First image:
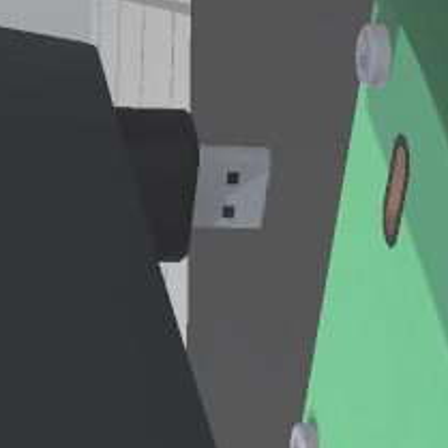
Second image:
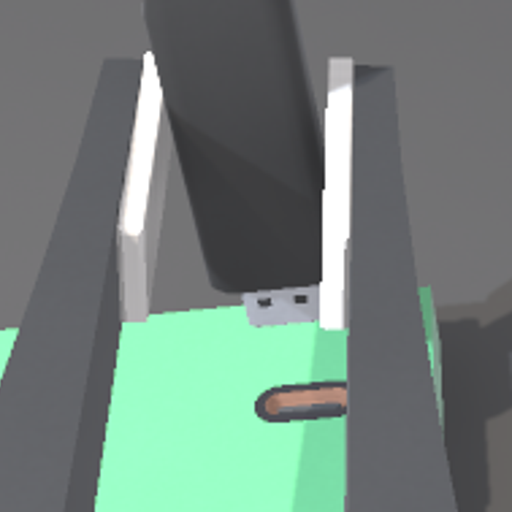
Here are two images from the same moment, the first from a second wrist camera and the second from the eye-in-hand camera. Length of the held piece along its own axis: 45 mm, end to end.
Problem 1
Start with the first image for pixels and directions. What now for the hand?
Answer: It's lined up and straight, so push it straight in.
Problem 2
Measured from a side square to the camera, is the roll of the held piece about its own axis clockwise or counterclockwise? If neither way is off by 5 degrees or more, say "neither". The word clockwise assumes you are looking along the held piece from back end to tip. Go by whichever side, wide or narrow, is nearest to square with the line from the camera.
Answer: Clockwise
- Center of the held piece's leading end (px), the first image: [265, 188]
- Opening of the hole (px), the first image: [395, 191]
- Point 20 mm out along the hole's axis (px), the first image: [175, 184]
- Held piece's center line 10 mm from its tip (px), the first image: [154, 185]
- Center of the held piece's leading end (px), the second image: [288, 317]
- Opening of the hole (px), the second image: [307, 401]
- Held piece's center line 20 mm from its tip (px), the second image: [254, 161]
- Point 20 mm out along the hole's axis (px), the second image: [275, 254]
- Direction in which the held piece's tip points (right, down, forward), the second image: [0.17, 0.82, 0.54]
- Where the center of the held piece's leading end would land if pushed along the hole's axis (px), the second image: [307, 402]
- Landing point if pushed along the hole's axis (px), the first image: [396, 192]
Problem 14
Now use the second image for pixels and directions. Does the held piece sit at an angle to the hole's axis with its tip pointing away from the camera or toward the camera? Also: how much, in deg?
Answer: 0 degrees
